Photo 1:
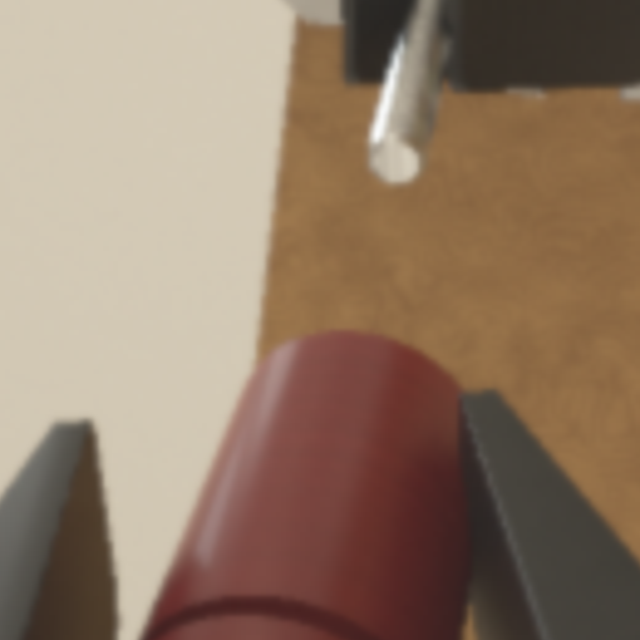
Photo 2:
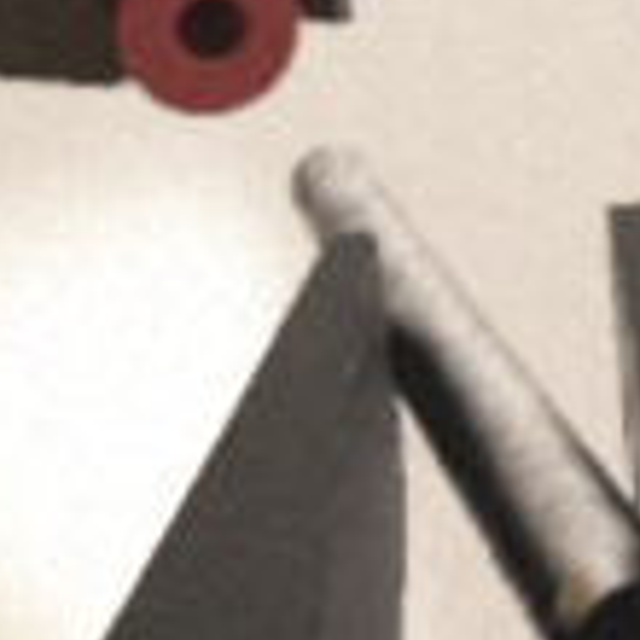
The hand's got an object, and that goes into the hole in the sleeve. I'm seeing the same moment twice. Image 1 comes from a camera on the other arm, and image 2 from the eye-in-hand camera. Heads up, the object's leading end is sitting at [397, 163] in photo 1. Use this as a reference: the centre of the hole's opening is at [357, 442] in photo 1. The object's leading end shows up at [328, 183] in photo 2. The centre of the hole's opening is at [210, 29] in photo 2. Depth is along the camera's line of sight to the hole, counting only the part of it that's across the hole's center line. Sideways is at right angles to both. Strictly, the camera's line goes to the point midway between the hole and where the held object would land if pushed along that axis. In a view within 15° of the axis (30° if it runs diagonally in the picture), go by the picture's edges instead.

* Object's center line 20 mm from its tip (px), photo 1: [418, 74]
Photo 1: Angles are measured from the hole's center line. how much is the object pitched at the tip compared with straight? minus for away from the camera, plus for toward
-4.7°
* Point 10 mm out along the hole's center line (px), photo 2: [223, 59]
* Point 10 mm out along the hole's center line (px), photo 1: [378, 363]
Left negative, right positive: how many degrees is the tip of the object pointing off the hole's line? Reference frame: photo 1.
1.9°
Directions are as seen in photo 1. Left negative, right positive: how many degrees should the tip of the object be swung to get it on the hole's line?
-1.9°
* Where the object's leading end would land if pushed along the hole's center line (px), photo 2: [242, 16]
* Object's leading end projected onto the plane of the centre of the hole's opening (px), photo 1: [311, 431]
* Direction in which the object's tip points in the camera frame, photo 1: [-0.21, 0.41, -0.89]
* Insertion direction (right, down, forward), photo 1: [-0.22, 0.33, -0.92]
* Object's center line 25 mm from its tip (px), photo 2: [407, 300]
